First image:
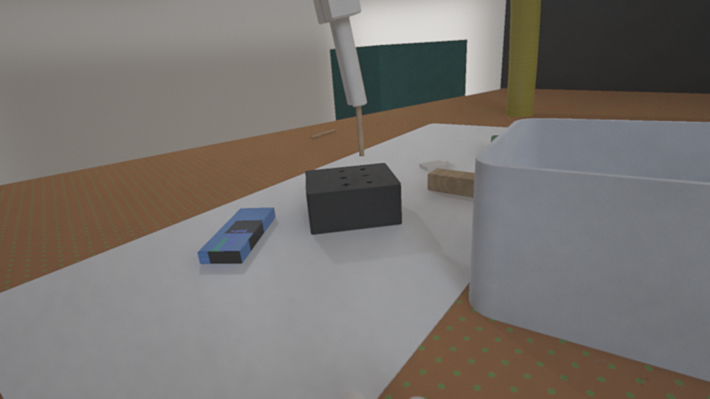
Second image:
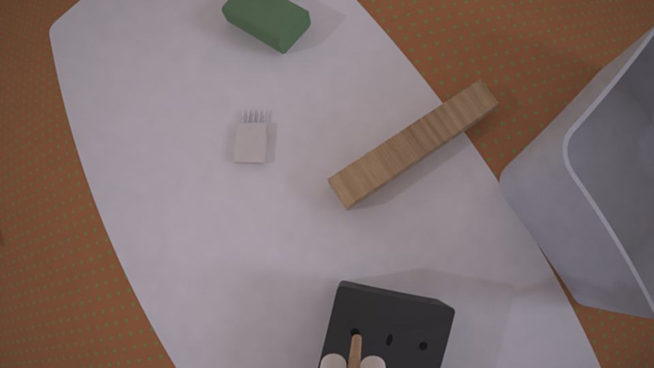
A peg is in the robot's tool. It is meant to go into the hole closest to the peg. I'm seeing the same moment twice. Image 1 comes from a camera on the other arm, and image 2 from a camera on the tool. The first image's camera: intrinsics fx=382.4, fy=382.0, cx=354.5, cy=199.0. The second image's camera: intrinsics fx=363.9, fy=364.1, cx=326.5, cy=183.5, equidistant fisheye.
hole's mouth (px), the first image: [362, 169]
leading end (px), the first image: [361, 156]
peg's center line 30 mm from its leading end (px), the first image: [359, 118]
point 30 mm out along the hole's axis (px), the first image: [360, 132]
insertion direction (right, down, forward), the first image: [0.07, 0.93, 0.36]
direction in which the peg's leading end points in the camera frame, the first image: [0.08, 0.94, 0.33]
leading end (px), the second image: [356, 338]
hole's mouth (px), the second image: [354, 333]
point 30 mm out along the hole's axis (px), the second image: [355, 349]
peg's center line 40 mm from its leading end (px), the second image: [353, 365]
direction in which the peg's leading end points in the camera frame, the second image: [0.10, 0.18, 0.98]
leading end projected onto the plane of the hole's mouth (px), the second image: [356, 333]
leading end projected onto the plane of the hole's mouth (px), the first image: [362, 169]
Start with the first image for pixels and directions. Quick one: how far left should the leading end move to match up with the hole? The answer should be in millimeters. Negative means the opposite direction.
0
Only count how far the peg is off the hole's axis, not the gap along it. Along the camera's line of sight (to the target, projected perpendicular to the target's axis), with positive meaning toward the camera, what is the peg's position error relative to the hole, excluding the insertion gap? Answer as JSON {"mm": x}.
{"mm": 1}
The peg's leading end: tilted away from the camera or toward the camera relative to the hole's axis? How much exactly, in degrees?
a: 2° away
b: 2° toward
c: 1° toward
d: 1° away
b
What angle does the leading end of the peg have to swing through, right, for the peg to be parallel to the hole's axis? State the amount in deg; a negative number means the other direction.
0
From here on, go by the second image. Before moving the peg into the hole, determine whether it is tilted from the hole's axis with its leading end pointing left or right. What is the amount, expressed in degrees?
right, 2°
